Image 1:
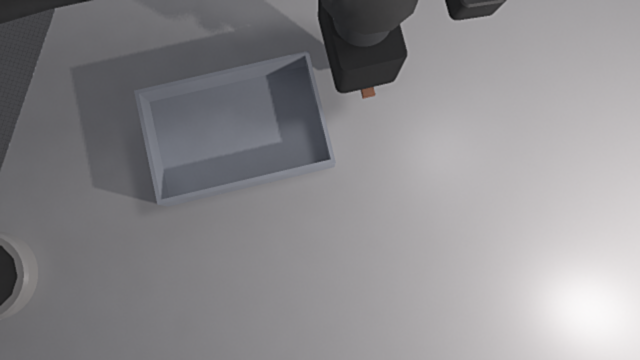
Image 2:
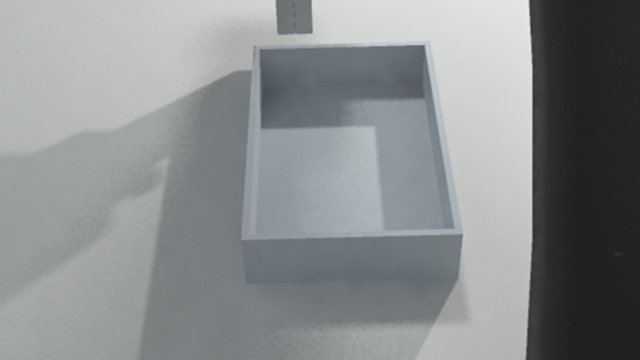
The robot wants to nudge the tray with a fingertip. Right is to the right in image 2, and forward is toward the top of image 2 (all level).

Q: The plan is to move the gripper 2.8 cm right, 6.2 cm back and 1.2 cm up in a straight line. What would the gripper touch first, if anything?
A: The tray
